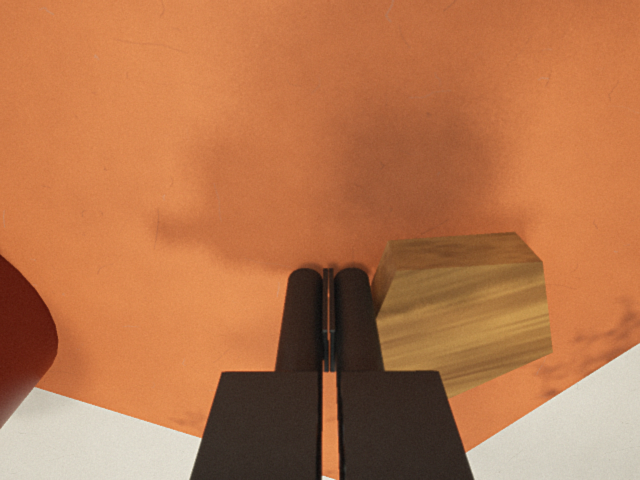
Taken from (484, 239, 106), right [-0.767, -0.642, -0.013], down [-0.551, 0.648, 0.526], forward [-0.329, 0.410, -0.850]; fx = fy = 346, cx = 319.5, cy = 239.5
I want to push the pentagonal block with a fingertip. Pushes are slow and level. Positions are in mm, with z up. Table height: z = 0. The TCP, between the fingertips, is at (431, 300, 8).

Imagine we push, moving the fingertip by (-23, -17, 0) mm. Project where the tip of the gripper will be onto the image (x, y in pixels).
(406, 292)

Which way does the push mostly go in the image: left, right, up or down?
right

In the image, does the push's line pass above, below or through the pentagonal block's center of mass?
Above it

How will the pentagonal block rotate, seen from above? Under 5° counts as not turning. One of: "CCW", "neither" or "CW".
CW
